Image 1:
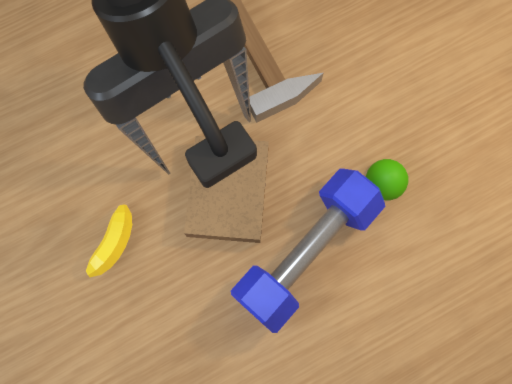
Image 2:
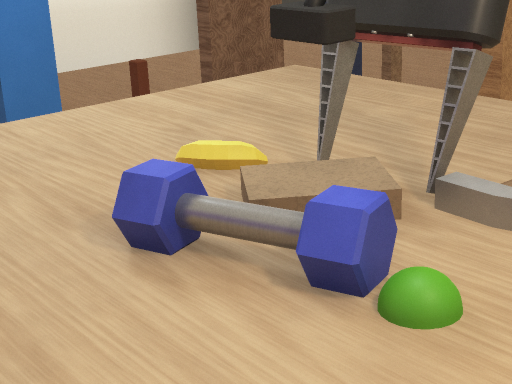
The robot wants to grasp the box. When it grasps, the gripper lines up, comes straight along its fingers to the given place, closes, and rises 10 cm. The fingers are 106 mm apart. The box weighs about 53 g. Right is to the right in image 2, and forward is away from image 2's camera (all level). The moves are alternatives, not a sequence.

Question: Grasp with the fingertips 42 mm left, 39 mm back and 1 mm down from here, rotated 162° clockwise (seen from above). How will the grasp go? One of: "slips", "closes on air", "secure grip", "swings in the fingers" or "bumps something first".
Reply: bumps something first

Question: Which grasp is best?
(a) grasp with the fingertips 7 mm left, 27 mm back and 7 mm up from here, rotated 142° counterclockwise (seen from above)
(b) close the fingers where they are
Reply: (a)

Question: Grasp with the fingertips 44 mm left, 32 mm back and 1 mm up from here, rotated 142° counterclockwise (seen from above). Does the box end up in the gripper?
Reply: Yes

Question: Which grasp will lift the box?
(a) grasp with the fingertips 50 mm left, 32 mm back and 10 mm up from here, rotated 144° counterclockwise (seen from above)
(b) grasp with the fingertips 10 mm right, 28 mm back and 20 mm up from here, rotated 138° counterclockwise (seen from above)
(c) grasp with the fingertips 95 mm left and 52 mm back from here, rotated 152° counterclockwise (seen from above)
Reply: (a)

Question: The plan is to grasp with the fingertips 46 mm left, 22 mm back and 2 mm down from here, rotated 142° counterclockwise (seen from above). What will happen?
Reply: It's held firmly, and lifts cleanly.

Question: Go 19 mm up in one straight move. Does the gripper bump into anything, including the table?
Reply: No.

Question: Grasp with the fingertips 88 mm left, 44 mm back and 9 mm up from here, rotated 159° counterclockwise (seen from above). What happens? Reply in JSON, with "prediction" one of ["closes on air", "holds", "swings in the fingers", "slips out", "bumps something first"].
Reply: {"prediction": "holds"}

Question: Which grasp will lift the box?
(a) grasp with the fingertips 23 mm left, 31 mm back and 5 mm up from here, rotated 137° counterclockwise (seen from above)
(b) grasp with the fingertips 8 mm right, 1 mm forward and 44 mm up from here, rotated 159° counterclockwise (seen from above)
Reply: (a)

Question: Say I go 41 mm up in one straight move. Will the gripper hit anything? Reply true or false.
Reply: false
